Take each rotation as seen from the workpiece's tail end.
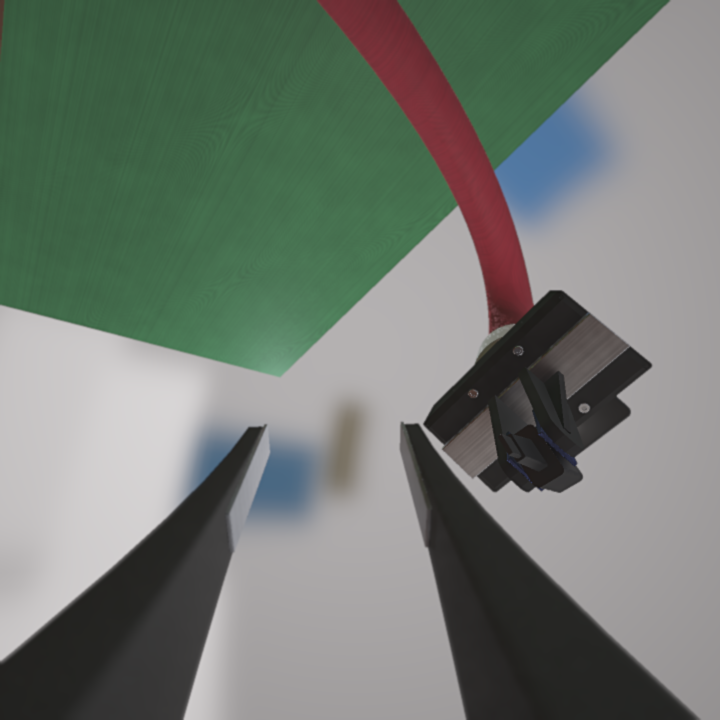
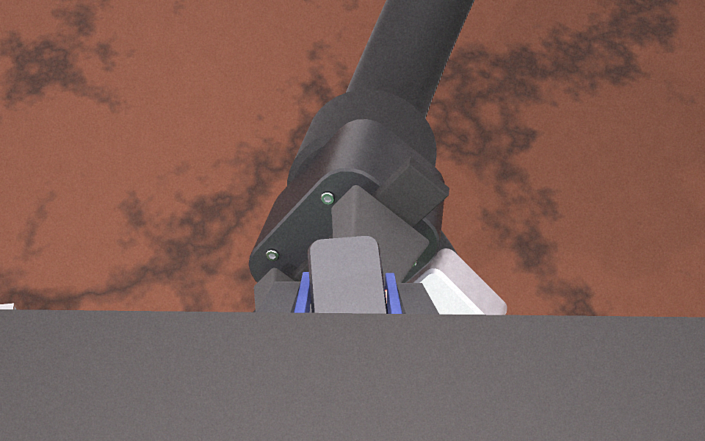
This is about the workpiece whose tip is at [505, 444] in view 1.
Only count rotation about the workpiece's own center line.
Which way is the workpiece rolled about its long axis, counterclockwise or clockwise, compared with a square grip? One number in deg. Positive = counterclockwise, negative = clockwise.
+6
